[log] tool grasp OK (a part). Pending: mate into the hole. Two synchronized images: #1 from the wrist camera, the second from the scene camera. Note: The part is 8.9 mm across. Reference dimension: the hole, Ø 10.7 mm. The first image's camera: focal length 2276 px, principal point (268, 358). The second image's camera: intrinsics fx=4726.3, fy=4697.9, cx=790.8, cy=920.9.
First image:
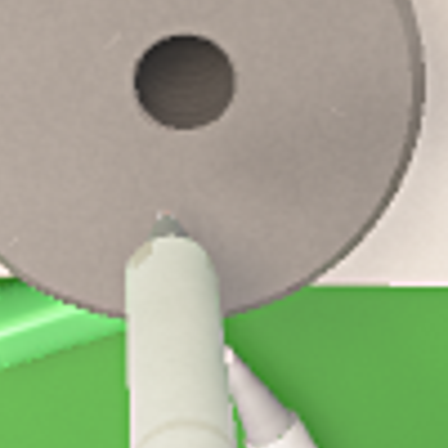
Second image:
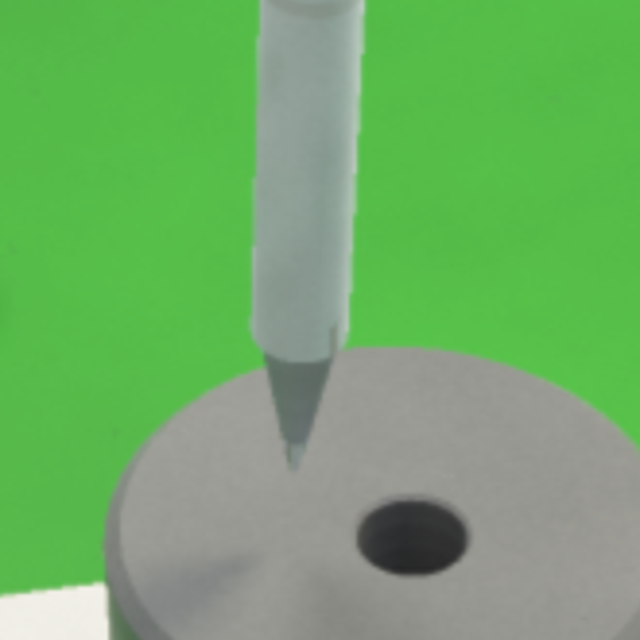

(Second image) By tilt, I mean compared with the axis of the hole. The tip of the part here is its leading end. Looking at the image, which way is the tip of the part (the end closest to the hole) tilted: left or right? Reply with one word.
left

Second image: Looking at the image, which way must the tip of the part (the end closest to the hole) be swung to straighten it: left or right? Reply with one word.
right

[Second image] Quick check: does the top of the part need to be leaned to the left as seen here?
Yes.

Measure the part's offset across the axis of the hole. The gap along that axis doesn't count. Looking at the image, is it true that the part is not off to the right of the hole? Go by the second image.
Yes

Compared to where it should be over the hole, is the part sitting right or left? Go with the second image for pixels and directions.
left

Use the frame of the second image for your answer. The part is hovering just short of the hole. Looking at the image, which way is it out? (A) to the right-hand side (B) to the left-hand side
B
